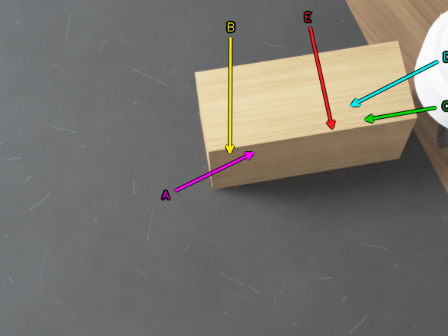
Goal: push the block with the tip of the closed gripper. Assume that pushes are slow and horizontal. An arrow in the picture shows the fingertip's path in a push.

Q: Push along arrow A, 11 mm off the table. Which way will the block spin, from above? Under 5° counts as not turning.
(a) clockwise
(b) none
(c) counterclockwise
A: b
